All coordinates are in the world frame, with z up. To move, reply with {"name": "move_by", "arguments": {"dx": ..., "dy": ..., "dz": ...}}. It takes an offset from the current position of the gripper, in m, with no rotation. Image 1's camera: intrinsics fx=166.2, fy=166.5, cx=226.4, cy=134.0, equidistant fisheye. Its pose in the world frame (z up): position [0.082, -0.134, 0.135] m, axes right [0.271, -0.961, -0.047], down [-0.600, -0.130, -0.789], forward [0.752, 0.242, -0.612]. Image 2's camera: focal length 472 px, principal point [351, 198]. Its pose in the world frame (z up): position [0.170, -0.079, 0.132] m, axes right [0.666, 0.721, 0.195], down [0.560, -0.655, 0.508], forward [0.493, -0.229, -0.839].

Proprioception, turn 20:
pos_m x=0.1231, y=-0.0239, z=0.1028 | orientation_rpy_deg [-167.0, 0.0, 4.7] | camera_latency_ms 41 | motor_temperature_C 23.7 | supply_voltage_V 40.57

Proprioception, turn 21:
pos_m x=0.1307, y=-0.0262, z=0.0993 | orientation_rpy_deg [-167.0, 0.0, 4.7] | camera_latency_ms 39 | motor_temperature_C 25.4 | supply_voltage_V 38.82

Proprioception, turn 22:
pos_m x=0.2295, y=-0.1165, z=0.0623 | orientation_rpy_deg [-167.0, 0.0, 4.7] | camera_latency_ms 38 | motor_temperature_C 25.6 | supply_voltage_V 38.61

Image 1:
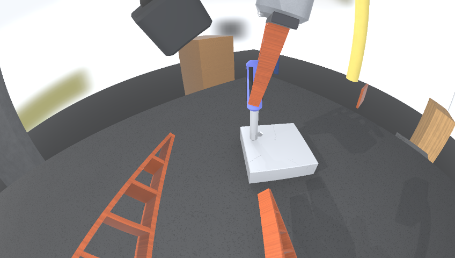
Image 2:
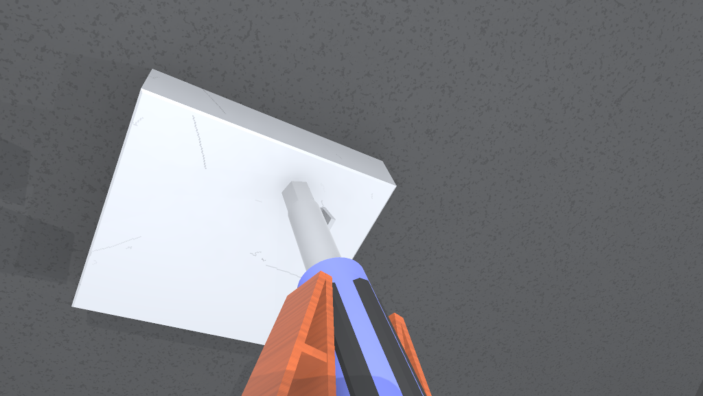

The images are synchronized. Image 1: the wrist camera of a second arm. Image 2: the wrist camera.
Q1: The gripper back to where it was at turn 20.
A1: {"name": "move_by", "arguments": {"dx": -0.1064, "dy": 0.0926, "dz": 0.0405}}
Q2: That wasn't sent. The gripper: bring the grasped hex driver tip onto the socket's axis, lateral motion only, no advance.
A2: {"name": "move_by", "arguments": {"dx": 0.0124, "dy": -0.0042, "dz": 0.0000}}
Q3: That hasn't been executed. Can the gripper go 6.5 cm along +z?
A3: {"name": "move_by", "arguments": {"dx": 0.0000, "dy": 0.0000, "dz": 0.0650}}
